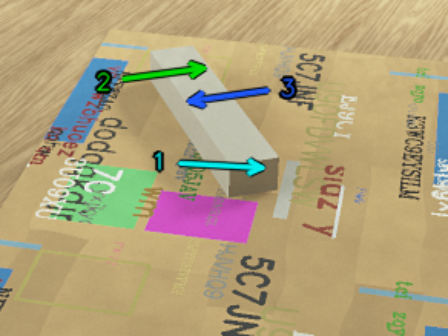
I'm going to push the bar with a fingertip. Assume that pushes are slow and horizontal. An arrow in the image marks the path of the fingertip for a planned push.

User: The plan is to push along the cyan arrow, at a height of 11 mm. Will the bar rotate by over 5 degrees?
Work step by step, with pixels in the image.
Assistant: The push goes from (180, 163) to (261, 167).
In the image, it goes mostly right.
The center of mass is at (209, 115).
The push's line passes below the center of mass.
Pushing right, below the center of mass, turns it counterclockwise.
Answer: Yes
